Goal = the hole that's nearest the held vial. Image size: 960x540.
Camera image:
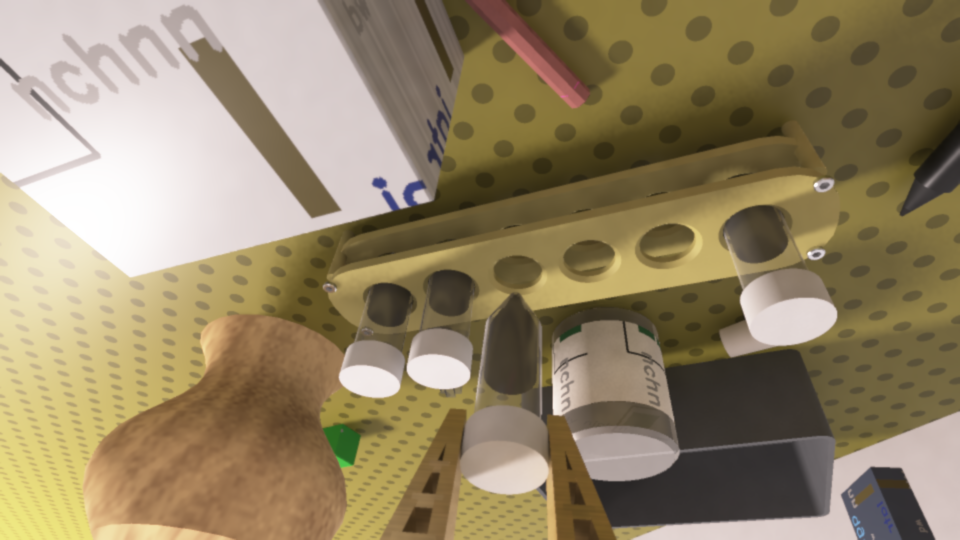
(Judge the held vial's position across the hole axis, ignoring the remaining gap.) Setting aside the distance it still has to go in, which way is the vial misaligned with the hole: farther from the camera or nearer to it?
Nearer

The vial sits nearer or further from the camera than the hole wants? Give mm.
Nearer, 4.6 mm.

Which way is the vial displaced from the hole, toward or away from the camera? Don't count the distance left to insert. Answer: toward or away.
toward

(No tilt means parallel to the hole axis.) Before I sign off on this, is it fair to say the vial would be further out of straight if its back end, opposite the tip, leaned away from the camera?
No
